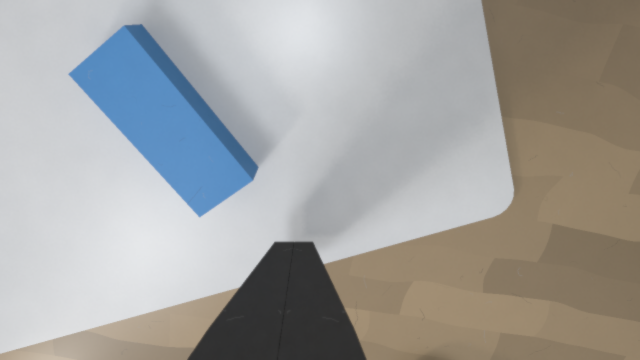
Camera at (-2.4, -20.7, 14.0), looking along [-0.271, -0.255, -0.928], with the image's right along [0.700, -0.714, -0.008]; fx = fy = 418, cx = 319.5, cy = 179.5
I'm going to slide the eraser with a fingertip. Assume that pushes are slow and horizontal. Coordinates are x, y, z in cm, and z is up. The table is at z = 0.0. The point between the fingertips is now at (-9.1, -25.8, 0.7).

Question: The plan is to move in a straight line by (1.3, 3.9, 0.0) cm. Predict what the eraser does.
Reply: It slides, and turns counterclockwise by about 10° (seen from above).
